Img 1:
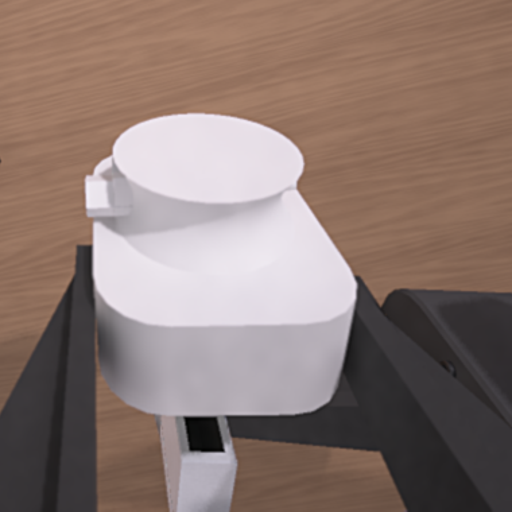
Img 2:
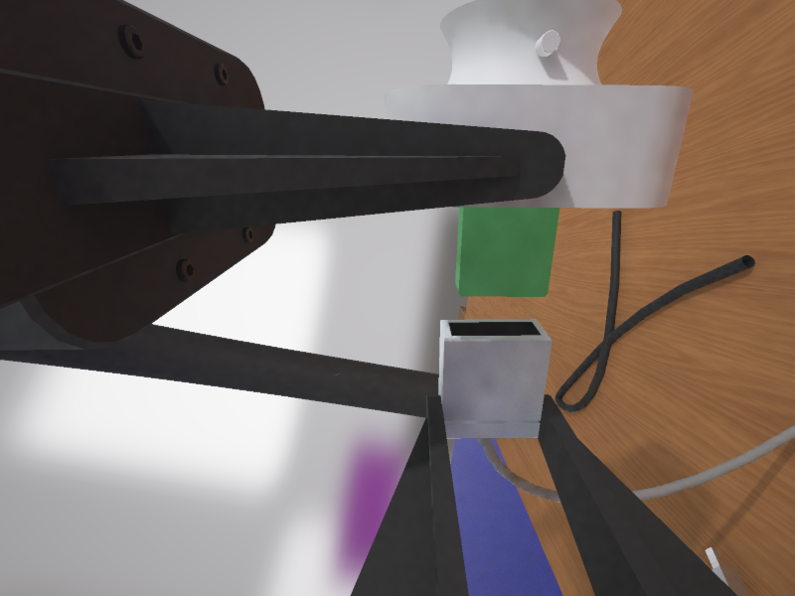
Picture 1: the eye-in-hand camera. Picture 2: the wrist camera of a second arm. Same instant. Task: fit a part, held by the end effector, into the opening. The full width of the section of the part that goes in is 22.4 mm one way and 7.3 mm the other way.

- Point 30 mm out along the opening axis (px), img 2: (502, 216)
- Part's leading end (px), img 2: (499, 292)
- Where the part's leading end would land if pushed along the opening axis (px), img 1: (191, 399)
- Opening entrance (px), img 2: (493, 328)
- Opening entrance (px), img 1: (197, 404)
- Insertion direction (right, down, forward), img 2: [0.01, 0.93, 0.37]
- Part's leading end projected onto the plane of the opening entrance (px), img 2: (496, 326)

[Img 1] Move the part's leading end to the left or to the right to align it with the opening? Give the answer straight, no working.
Right

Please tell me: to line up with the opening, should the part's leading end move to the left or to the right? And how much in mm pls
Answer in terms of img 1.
1.7 mm right
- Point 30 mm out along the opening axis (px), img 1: (207, 312)
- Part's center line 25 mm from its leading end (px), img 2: (508, 193)

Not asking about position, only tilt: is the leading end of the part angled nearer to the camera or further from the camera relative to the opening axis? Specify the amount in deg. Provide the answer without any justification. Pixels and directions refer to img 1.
1 deg nearer

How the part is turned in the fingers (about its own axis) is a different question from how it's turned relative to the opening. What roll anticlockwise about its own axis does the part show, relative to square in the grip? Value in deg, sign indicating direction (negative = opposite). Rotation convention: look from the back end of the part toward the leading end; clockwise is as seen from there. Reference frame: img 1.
0
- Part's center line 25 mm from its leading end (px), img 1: (197, 289)
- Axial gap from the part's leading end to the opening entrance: 9.9 mm
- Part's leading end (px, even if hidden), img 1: (193, 371)
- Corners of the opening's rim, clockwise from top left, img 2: (448, 322), (532, 321), (541, 335), (451, 336)

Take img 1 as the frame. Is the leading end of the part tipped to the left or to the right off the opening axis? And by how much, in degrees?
2 deg right

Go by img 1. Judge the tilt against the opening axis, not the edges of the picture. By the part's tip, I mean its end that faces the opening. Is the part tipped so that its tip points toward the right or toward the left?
Its tip points toward the right.
